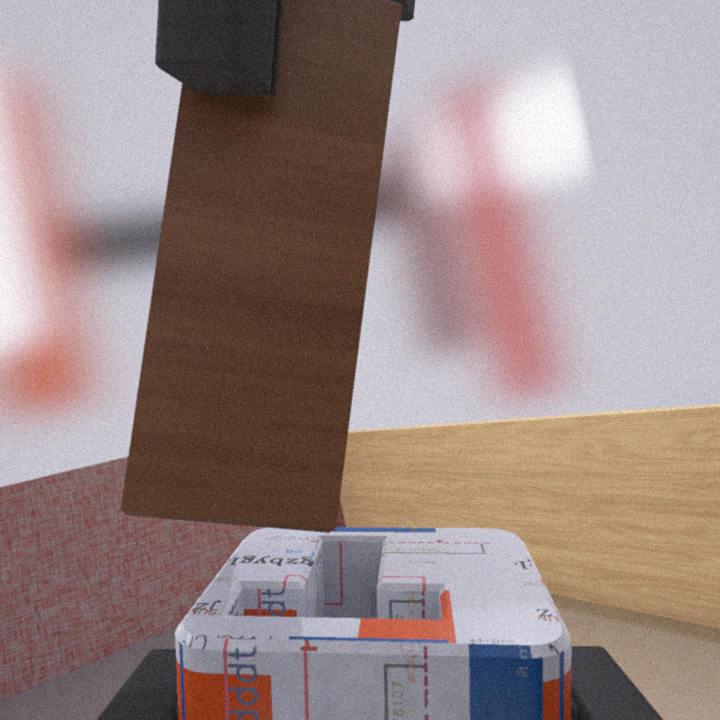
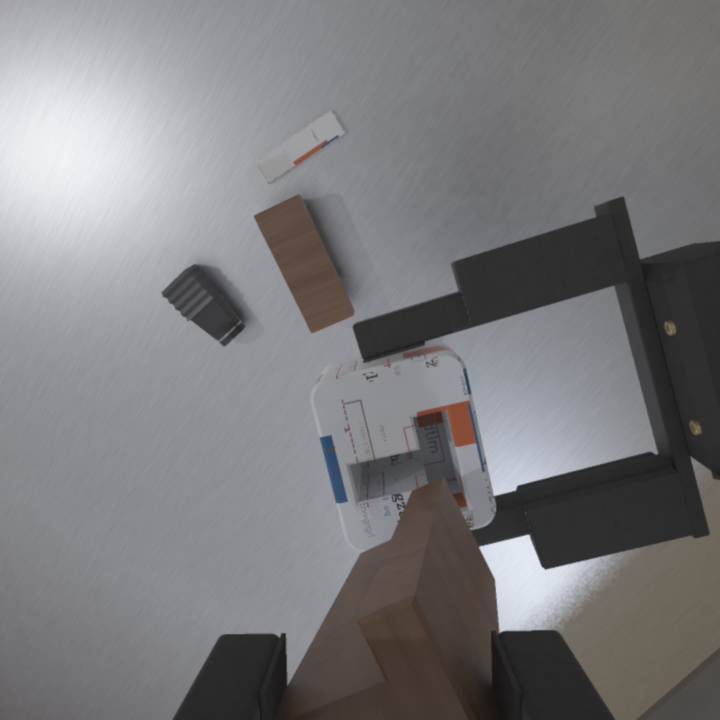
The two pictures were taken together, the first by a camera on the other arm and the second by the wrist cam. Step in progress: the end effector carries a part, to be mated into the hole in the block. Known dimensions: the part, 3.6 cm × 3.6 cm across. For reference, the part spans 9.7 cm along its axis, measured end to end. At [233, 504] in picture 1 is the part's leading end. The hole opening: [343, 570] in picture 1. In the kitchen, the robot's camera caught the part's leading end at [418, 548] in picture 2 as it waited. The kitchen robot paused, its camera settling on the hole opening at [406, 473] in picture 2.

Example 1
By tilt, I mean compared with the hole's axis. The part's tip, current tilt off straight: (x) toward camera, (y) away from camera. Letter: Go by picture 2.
y
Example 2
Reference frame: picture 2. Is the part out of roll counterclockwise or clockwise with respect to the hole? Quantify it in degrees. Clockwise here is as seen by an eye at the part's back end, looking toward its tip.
counterclockwise, 14°
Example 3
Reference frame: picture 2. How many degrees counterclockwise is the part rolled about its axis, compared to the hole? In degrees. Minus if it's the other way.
14
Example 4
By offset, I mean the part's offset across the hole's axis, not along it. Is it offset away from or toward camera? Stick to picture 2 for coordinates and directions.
Away
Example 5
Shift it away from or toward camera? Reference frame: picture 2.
Toward
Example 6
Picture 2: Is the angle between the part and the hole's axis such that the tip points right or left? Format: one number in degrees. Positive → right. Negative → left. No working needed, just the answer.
8
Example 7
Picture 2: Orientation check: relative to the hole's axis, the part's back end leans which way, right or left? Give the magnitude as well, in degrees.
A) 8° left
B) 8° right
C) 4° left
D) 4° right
A
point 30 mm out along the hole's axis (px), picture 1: [339, 416]
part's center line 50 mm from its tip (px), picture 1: [267, 255]
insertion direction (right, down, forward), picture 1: [0.02, 1.00, 0.07]
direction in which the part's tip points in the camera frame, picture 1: [-0.12, 0.99, -0.05]
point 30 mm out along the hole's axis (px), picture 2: [410, 505]
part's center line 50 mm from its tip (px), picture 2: [400, 615]
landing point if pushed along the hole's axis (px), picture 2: [416, 533]
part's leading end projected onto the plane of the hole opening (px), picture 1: [236, 566]
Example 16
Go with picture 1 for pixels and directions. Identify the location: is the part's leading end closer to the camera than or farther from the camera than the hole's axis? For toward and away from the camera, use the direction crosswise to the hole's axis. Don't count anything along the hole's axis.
farther
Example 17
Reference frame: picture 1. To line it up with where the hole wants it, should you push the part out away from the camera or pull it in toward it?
Pull in
